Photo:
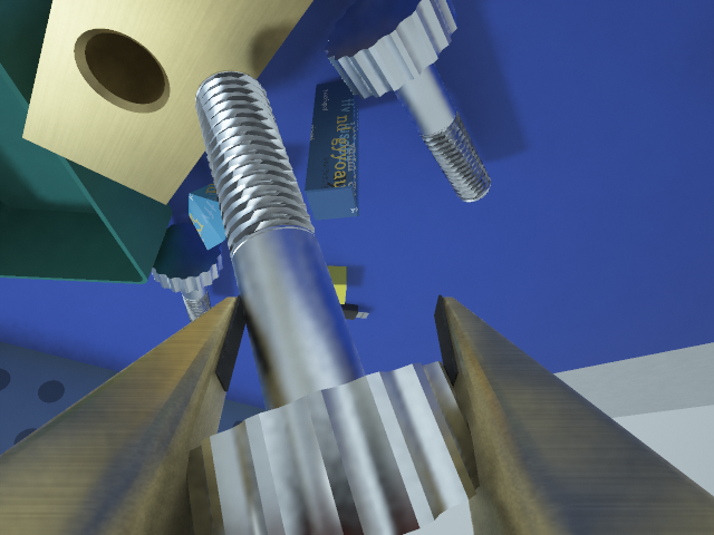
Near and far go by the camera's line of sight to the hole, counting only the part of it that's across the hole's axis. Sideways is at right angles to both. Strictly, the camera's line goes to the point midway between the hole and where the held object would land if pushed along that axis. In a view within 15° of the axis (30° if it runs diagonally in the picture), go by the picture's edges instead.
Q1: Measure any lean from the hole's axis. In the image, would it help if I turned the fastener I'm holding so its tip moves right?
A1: Yes
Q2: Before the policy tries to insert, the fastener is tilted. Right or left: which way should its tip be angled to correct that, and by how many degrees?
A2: Right, 19 degrees
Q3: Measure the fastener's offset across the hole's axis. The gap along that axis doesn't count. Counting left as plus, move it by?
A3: 26.5 mm
